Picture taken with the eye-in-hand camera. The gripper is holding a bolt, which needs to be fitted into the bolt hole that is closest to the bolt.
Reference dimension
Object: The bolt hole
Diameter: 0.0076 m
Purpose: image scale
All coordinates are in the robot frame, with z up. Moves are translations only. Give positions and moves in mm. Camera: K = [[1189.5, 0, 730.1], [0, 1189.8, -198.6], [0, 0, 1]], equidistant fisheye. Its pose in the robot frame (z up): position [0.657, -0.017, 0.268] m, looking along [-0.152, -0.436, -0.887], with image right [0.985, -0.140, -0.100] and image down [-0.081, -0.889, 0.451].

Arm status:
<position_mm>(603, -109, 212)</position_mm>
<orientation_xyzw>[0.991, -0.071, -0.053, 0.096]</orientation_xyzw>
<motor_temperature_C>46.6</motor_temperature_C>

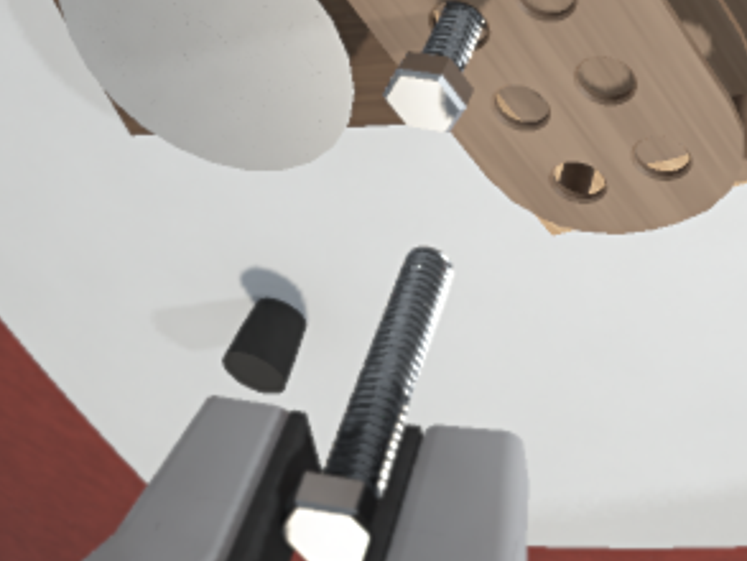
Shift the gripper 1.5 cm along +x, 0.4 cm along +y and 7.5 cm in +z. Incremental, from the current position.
(15, 4, 75)
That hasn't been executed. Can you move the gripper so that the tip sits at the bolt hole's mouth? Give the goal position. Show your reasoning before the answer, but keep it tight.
Now at (603, -109, 212)
Move by (3, -3, -31)
x: 603 + 3 = 606
y: -109 - 3 = -112
z: 212 - 31 = 181
So: (606, -112, 181)
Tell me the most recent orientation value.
[0.991, -0.071, -0.053, 0.096]
